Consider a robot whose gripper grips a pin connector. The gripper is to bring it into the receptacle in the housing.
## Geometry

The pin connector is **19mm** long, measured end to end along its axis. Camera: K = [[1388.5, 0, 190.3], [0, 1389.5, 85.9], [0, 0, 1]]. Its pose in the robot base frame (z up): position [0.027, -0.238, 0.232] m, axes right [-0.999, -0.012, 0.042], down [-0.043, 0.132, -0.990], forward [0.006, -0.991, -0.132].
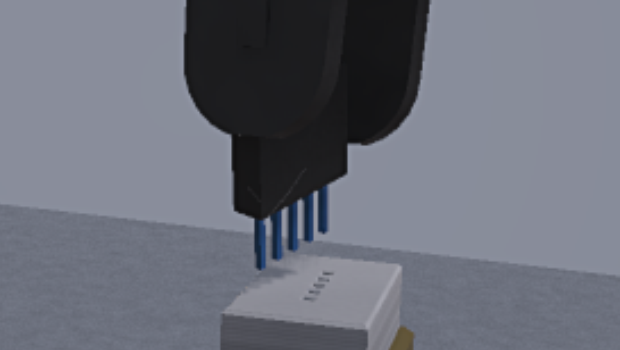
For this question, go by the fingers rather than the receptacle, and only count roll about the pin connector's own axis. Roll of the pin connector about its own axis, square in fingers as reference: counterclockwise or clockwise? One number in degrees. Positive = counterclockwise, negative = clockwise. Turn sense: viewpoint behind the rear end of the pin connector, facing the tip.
-8
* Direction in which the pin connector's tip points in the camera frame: [0.04, 0.94, 0.35]
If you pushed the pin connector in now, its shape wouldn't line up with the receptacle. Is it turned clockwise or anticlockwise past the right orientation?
It's turned clockwise past it.
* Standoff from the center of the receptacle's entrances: 3.6 mm
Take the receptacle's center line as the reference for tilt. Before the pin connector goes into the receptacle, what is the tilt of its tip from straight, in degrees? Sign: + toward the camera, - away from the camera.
-13°
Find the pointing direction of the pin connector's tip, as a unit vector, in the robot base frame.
[-0.08, -0.22, -0.97]
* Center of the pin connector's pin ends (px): (292, 249)
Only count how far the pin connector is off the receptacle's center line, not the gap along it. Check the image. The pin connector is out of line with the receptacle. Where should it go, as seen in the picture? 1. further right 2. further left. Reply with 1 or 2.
1
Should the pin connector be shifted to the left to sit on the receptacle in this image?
No
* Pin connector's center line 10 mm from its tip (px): (291, 158)
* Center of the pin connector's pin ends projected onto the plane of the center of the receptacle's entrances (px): (291, 283)
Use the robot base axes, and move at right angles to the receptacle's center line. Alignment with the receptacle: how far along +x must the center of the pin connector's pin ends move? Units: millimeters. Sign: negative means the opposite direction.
-2.7
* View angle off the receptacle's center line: 75°
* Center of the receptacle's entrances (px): (318, 285)
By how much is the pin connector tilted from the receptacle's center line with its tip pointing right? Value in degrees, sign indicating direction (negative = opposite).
3
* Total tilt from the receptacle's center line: 13°
